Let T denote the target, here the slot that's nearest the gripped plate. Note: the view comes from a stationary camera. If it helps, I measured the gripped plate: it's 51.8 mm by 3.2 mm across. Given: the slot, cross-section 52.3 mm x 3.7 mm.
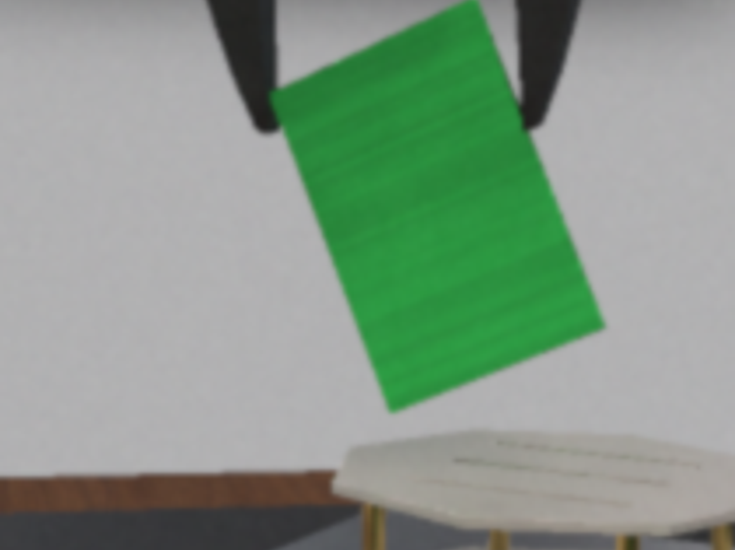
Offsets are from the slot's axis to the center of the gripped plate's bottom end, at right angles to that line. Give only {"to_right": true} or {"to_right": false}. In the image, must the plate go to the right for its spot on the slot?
{"to_right": true}
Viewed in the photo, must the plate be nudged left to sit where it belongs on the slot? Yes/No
No
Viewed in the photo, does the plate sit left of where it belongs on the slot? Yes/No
Yes
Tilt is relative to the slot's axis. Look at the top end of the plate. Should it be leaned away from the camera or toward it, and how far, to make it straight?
Toward the camera, 10.4 degrees
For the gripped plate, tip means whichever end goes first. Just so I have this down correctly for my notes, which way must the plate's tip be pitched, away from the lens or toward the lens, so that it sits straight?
Away
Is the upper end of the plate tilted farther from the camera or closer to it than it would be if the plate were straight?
farther
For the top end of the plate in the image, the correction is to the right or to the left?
right
